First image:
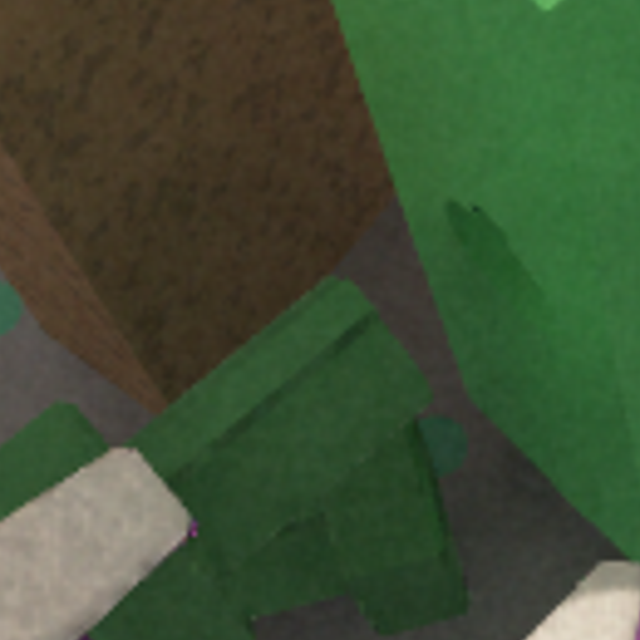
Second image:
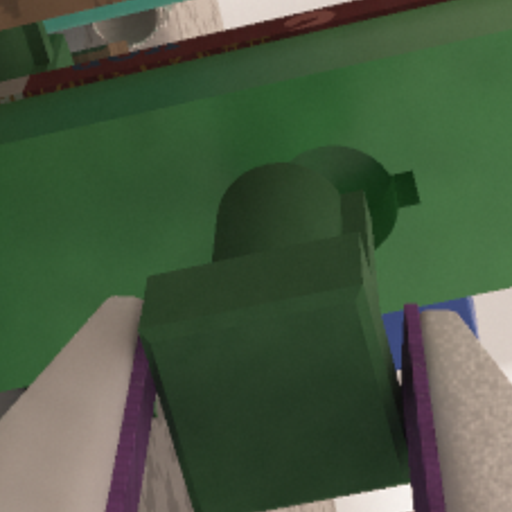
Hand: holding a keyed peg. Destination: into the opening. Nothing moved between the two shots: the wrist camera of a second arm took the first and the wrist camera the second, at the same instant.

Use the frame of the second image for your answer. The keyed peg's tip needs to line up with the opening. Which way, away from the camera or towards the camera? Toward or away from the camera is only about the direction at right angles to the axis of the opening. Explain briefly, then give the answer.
The second image: tip at [282, 223], opening at [334, 204]
The first image: tip at [380, 338], opening at [501, 267]
Let g be the gap along the axis, d the offset away from the second image's camera, and s the offset to the right in the second image
s ≈ -6.1 mm
In the second image it looks 1.9 mm out along the axis: 0.44 g + 0.9 d + 0.03 s = 1.9
In the first image it looks 12.8 mm out along the axis: 0.98 g - 0.04 d - 0.2 s = 12.8
Solving: g = 11.7 mm, d = -3.4 mm
=> away

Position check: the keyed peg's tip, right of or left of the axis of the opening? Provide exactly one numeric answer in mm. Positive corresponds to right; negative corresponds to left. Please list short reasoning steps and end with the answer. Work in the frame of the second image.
Tip at [282, 223], opening at [334, 204]
Gap along the axis ≈ 11.7 mm
Pushed straight in, it lands at [283, 178]
Its miss has a component of 50.3 px left
Scale that way ≈ 8.25 px/mm
Offset = 50.3 / 8.25 = 6.1 mm
=> -6.1

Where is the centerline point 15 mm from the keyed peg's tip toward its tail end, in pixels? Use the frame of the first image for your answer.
[256, 442]

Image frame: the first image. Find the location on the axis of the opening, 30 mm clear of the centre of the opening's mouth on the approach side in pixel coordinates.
[247, 480]

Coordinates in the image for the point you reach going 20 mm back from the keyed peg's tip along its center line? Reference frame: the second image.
[280, 313]

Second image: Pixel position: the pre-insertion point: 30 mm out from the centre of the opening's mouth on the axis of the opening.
[339, 335]

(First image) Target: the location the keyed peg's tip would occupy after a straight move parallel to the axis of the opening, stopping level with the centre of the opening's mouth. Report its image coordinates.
[475, 259]
